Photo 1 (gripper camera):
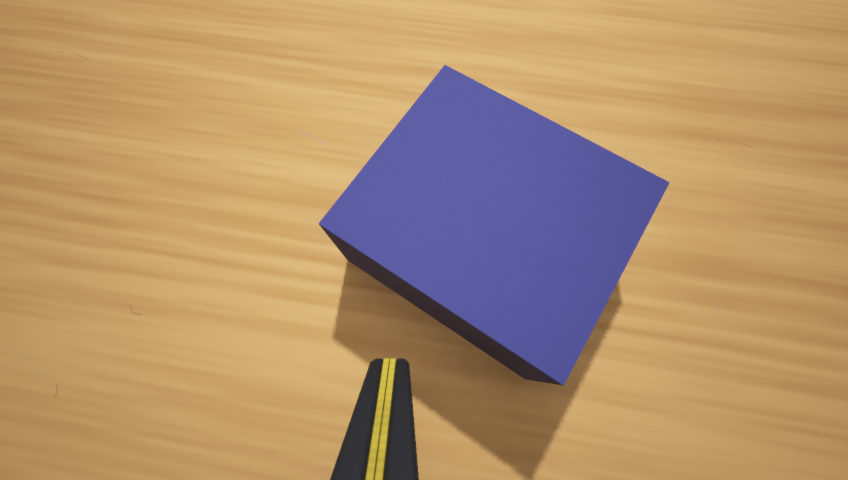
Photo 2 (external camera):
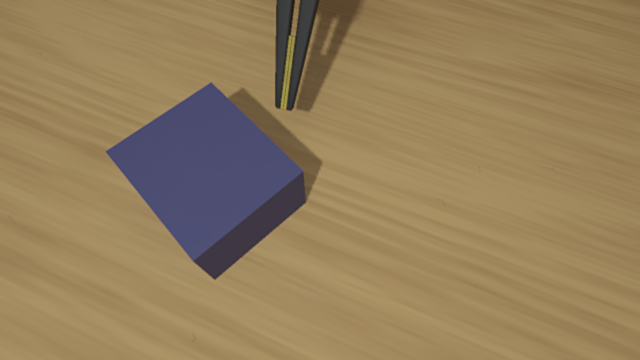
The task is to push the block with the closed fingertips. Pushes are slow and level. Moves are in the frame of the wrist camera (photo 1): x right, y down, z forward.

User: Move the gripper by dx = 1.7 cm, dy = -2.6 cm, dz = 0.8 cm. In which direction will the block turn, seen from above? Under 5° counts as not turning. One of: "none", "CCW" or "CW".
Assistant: none
